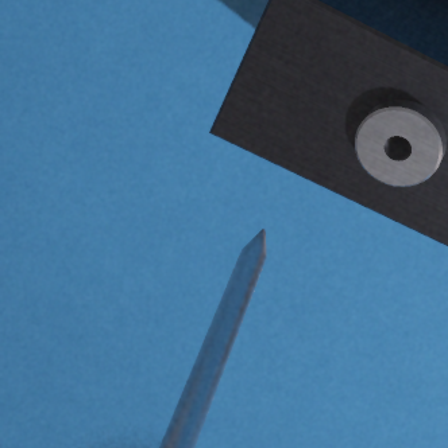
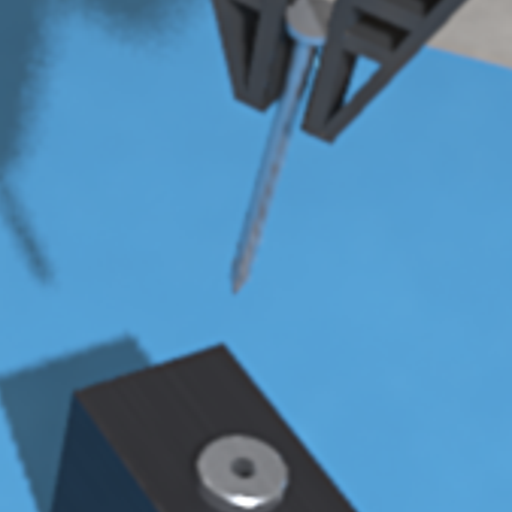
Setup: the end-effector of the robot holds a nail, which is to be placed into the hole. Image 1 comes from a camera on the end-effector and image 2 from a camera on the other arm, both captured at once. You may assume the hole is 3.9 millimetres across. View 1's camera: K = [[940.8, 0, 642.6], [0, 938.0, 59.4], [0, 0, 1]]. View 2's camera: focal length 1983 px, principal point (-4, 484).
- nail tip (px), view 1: (263, 230)
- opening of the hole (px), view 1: (397, 148)
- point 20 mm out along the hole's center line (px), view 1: (357, 216)
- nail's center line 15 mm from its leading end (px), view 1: (224, 329)
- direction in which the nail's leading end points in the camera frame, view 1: [-0.08, -0.51, 0.86]
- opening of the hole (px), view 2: (243, 467)
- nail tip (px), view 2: (234, 293)
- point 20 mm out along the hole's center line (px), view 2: (272, 368)
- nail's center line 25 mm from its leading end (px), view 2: (268, 177)
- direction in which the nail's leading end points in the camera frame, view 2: [-0.06, 0.47, 0.88]
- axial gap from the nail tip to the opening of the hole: 27.0 mm
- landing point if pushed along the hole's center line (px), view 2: (198, 431)
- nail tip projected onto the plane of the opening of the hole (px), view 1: (336, 134)

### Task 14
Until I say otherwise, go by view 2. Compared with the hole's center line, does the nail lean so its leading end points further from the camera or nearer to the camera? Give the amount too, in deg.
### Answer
12 degrees further

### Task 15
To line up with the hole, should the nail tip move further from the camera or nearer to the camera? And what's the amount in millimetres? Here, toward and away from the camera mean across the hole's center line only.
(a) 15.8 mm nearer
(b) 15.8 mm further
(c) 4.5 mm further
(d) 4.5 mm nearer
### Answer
d

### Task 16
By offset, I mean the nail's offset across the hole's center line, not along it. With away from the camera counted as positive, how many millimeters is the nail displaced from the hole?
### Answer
4.5 mm

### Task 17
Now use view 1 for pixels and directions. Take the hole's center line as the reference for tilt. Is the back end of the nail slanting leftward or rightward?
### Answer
It slants rightward.

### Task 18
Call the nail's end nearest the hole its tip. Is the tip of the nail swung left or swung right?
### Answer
It's swung left.
